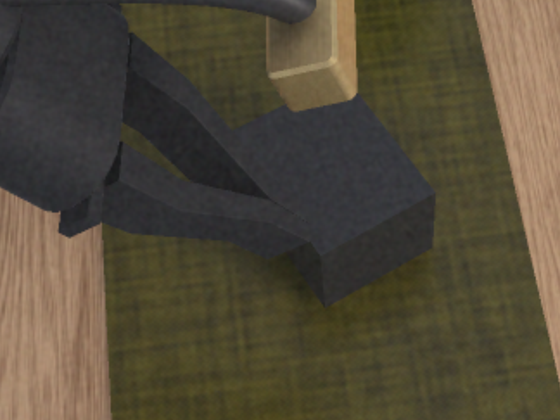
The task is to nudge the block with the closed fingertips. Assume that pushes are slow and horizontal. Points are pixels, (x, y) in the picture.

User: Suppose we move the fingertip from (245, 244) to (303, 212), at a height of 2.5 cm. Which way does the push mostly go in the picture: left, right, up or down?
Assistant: right

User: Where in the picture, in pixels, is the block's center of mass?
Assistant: (334, 190)

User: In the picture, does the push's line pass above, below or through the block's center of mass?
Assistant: Through it

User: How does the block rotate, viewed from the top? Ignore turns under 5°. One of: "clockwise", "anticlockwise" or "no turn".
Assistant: no turn
